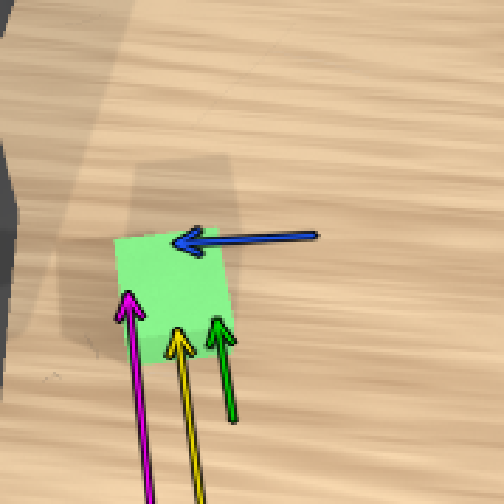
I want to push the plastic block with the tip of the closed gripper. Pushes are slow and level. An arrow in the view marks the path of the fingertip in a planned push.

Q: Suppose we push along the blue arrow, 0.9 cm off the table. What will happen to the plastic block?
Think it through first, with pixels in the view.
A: The push goes from (314, 235) to (176, 243).
In the view, it goes mostly left.
The center of mass is at (173, 296). Projected to the push's height, it's at (173, 290).
The push's line passes above the center of mass.
Pushing left, above the center of mass, turns it counterclockwise.
Answer: It slides, and turns counterclockwise by about 35° (seen from above).
